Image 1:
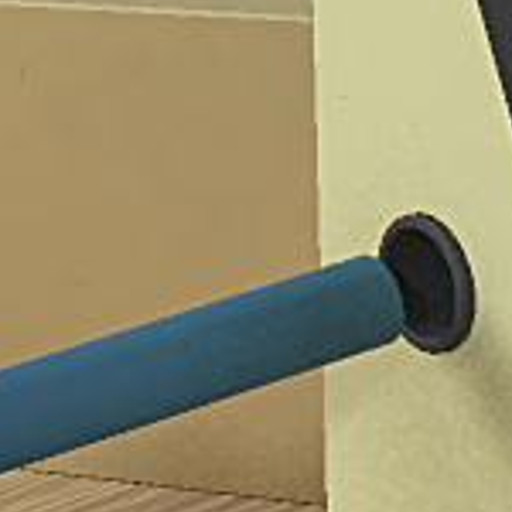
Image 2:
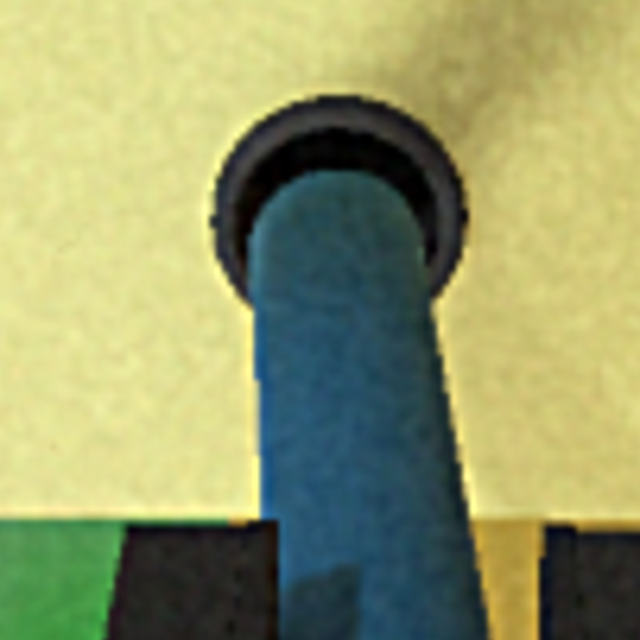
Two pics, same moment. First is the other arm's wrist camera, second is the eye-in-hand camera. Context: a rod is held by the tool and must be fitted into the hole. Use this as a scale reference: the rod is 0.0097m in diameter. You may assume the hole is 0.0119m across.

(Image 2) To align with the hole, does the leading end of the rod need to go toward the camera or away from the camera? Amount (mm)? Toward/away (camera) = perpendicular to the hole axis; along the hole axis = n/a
1 mm away
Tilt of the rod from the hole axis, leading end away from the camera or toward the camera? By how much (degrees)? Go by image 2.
0 degrees
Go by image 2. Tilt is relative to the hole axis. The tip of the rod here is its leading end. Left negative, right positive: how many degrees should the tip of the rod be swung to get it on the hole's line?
4°
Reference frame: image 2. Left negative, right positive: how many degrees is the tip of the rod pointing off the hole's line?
-4°
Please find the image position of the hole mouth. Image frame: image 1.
[418, 285]
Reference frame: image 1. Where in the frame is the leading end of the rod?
[374, 299]
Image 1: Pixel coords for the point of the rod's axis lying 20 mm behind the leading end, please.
[219, 350]
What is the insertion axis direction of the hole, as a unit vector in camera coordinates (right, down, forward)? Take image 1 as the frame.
[0.86, -0.12, 0.49]
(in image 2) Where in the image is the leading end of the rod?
[336, 251]
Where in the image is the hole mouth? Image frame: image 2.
[338, 225]
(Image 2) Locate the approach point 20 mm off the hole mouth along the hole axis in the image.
[328, 354]
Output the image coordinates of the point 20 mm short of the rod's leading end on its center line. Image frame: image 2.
[350, 385]
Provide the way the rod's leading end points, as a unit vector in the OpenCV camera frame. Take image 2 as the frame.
[-0.08, -0.51, 0.86]
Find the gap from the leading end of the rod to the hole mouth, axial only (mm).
6
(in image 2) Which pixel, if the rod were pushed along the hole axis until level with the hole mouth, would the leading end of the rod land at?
[339, 212]
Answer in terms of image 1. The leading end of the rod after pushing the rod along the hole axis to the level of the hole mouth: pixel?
[423, 287]
